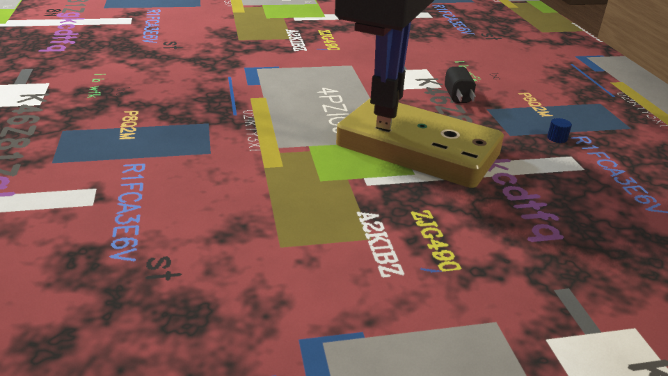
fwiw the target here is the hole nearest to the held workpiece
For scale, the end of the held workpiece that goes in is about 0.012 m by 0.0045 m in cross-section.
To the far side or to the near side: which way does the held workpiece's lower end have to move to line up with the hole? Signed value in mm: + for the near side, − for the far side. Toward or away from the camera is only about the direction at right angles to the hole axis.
-2.0

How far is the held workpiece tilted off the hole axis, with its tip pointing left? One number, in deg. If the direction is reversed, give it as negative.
2

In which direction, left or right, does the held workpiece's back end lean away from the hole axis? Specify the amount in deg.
Right, 2 degrees

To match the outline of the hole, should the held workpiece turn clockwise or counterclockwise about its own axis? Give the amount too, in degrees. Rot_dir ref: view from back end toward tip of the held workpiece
Can't tell exactly from this view: probably between 16 degrees clockwise and 16 degrees counterclockwise. I'd look again from closer, or from another side.

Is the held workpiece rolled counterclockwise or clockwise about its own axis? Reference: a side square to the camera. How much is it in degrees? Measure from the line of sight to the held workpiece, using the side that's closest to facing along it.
Can't tell exactly from this view: probably between 29 degrees clockwise and 3 degrees counterclockwise. A closer look or another angle would help.

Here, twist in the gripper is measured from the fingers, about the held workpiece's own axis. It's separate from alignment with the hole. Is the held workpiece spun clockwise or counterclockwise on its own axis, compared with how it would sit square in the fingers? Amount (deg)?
Unclear from this view: somewhere between 18 degrees clockwise and 15 degrees counterclockwise. I'd look again from closer, or from another side.

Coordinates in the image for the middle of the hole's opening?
[383, 129]

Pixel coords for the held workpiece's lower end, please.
[383, 127]

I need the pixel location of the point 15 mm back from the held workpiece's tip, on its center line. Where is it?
[385, 111]

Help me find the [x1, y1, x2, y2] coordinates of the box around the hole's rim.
[375, 125, 391, 132]

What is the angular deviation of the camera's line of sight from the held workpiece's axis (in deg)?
61 degrees

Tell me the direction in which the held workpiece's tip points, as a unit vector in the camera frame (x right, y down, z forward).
[-0.07, 0.81, 0.58]

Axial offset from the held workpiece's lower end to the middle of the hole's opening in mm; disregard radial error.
2.6 mm

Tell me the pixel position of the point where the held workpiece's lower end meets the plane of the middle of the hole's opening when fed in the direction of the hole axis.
[383, 130]
